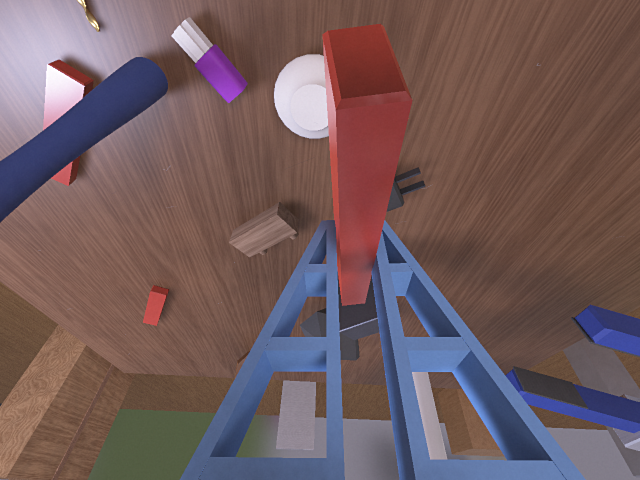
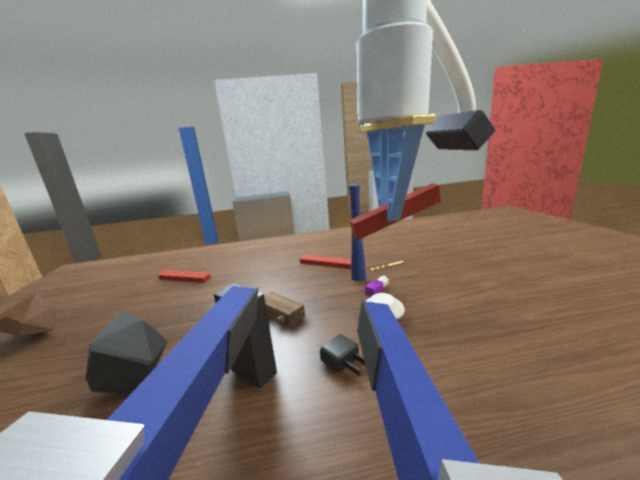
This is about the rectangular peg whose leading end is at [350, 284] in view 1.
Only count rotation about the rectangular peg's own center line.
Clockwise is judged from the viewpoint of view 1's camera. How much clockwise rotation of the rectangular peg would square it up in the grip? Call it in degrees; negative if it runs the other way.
5
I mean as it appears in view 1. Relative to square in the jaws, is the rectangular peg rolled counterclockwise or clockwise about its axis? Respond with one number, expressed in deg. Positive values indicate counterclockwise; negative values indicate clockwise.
5
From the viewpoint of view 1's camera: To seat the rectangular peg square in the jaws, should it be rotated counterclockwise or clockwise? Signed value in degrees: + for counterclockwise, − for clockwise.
-5
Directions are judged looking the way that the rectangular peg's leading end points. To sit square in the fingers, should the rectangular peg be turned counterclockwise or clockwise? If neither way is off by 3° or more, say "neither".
clockwise
